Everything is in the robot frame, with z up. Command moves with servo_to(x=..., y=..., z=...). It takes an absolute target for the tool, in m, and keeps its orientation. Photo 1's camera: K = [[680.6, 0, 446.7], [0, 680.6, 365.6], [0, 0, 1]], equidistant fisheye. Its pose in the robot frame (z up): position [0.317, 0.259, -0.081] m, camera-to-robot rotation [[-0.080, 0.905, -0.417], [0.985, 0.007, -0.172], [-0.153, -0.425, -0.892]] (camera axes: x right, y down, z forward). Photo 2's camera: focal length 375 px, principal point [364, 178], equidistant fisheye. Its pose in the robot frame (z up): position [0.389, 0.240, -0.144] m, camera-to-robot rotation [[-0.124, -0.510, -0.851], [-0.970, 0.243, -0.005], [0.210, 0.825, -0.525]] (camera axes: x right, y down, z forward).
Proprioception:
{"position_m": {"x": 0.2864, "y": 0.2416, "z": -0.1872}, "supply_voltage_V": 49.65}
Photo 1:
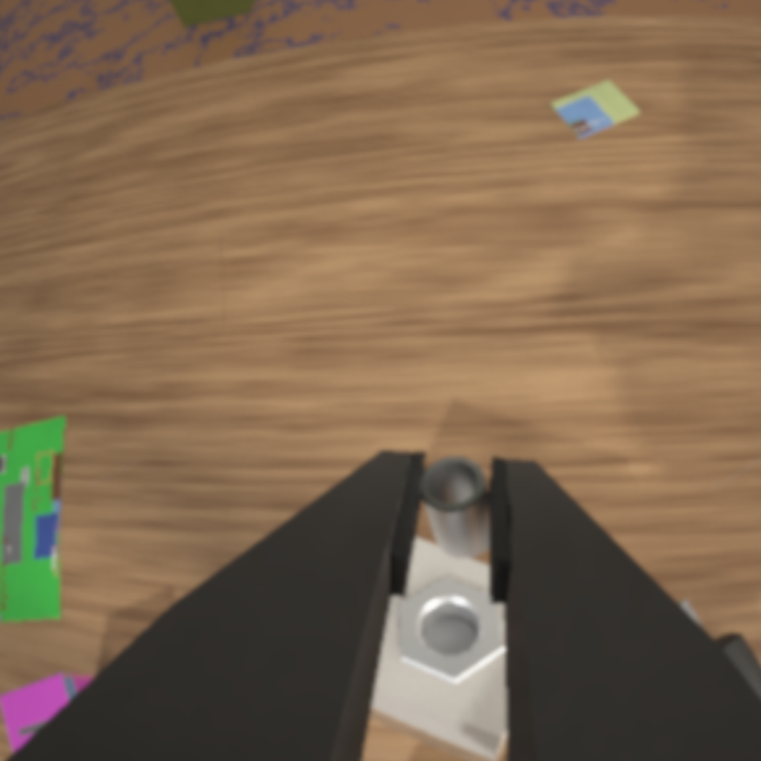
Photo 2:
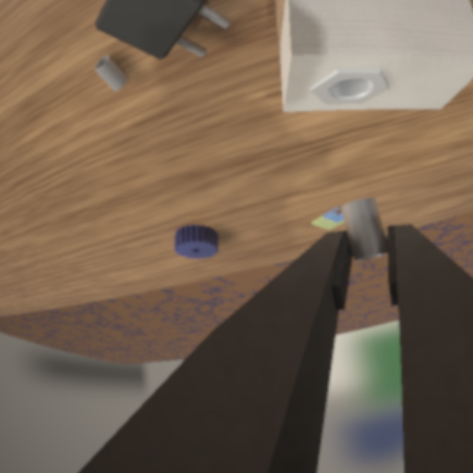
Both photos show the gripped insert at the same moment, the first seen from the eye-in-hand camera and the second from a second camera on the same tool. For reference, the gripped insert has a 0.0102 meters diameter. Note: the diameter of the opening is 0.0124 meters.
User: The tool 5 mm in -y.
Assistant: servo_to(x=0.2864, y=0.2366, z=-0.1872)
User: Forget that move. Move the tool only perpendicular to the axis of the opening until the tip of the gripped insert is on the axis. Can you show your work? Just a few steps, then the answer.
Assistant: Now at {"x": 0.2864, "y": 0.2416, "z": -0.1872}
Move by {"x": 0.0039, "y": -0.0024, "z": 0.0016}
x: 0.2864 + 0.0039 = 0.2903
y: 0.2416 - 0.0024 = 0.2392
z: -0.1872 + 0.0016 = -0.1856
So: servo_to(x=0.2903, y=0.2392, z=-0.1856)
